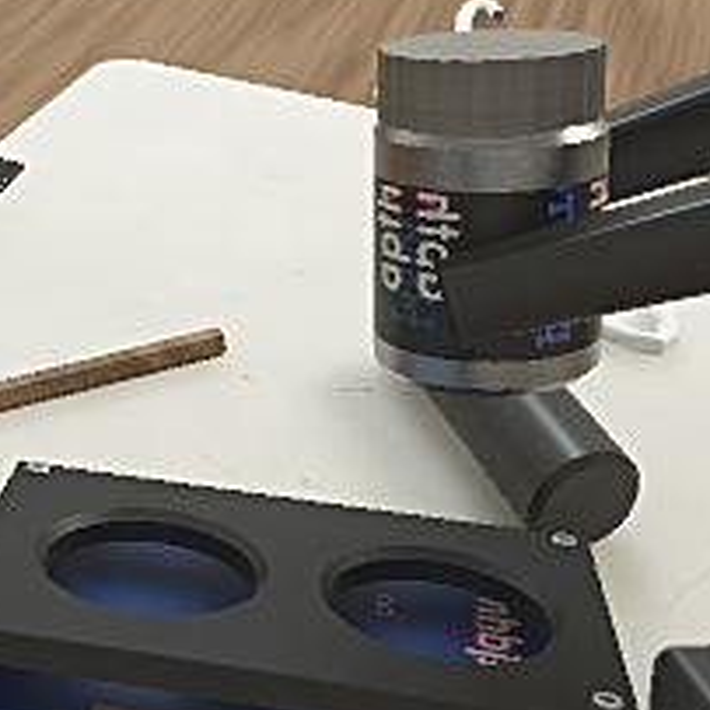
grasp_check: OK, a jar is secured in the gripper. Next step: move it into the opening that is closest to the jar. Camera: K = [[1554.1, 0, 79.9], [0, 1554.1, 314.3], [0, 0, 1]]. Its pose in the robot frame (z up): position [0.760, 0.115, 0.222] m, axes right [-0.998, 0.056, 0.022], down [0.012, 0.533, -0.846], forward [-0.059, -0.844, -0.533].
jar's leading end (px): (485, 362)
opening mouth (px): (440, 599)
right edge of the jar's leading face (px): (588, 365)
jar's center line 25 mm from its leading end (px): (487, 226)
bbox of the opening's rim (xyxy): [330, 549, 553, 656]
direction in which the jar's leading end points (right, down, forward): [0.06, 0.95, 0.29]

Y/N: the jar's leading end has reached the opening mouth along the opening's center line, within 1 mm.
no
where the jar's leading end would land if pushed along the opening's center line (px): (448, 595)

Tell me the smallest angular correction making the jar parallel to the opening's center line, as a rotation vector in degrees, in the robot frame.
[-1, -7, -2]

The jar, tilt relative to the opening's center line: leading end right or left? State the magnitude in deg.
7° right

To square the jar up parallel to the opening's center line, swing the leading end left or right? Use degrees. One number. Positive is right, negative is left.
-7

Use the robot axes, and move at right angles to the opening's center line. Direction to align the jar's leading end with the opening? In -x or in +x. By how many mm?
1.9 mm +x

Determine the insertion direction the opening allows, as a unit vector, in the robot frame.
[0.06, 0.24, -0.97]
